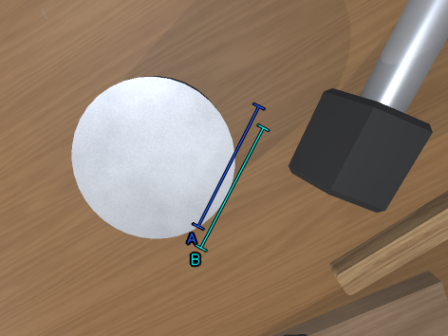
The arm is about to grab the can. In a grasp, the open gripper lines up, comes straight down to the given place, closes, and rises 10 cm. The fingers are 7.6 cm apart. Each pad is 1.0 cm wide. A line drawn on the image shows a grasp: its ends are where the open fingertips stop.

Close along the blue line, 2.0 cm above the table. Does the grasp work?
No
